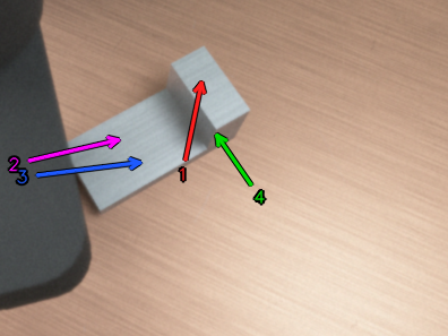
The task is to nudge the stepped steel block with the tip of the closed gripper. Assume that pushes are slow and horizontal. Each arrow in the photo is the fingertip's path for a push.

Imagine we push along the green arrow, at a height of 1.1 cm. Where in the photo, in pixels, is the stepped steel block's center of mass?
(170, 125)

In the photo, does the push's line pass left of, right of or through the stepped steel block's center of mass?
Right of it

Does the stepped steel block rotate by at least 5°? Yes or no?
Yes
